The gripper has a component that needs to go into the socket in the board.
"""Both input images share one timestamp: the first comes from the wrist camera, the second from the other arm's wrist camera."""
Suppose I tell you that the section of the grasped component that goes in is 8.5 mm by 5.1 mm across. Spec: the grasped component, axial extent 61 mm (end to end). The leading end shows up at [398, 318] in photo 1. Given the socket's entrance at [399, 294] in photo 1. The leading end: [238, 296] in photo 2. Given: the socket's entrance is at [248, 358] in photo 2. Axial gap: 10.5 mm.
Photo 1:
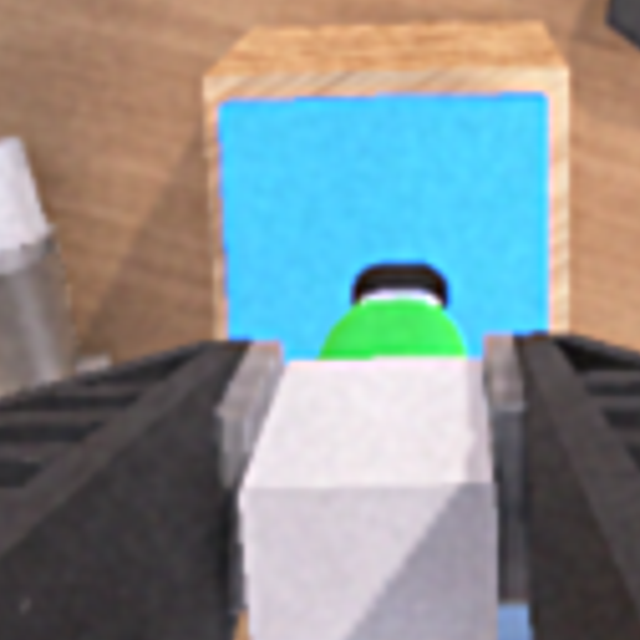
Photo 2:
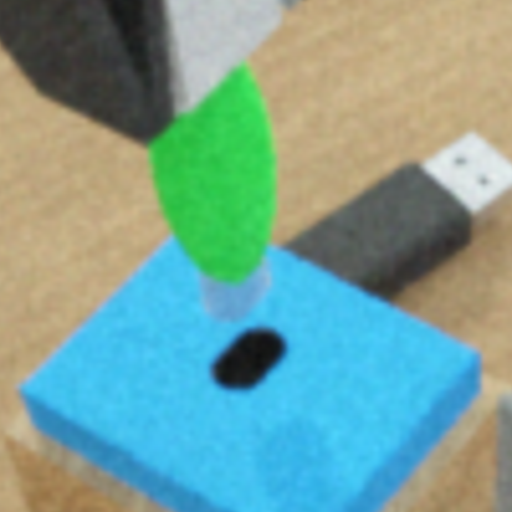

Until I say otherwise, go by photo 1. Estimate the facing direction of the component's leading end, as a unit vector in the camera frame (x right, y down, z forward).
[-0.06, -0.31, 0.95]
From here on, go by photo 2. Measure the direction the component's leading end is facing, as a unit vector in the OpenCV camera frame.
[0.09, 0.54, 0.84]
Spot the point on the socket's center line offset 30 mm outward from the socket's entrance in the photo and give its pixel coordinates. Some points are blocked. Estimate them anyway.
[211, 164]
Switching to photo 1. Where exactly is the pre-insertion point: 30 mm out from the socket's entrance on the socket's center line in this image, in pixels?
[389, 370]
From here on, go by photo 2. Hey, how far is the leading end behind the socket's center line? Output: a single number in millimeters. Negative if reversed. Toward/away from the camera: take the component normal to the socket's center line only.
0
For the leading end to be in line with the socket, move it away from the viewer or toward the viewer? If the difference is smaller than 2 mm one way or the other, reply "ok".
ok
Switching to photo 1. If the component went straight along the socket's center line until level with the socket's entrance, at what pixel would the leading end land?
[401, 295]
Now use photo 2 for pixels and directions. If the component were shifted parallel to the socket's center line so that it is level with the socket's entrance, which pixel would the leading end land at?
[250, 357]
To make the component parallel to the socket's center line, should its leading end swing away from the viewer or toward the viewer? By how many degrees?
0 deg
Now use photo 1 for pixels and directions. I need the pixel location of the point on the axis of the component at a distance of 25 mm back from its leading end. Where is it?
[390, 391]
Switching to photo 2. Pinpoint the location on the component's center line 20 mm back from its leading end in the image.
[213, 160]
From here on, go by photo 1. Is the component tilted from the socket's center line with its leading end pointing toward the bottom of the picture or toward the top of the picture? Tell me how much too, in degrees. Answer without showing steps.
0 deg
